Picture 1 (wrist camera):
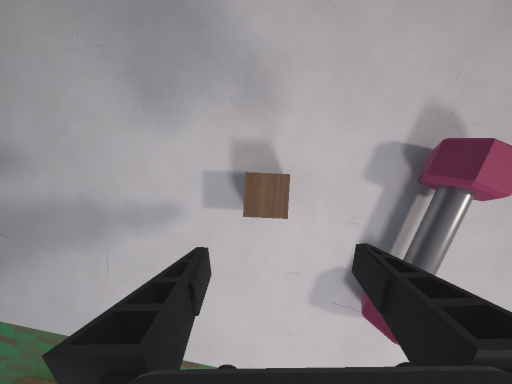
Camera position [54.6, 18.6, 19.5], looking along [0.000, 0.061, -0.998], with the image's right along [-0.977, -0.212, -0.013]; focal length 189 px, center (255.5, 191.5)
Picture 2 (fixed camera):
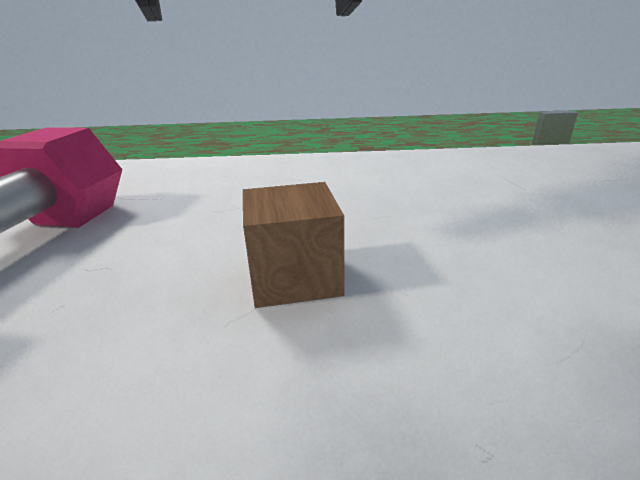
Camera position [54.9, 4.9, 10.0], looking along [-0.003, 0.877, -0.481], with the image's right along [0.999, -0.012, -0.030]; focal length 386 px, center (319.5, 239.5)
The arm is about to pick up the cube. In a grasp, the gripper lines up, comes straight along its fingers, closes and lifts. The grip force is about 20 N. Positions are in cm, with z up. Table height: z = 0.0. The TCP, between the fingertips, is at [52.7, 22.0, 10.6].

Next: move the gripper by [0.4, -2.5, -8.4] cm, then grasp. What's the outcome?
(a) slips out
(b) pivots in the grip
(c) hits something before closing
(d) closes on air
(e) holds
e

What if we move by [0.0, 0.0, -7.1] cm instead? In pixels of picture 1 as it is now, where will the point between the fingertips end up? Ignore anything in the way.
[271, 224]

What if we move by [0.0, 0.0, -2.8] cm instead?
[275, 241]

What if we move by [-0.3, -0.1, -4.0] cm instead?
[278, 235]

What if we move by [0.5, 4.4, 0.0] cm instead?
[251, 341]

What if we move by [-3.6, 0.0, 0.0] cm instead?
[355, 275]

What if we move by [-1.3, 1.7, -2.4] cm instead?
[291, 273]
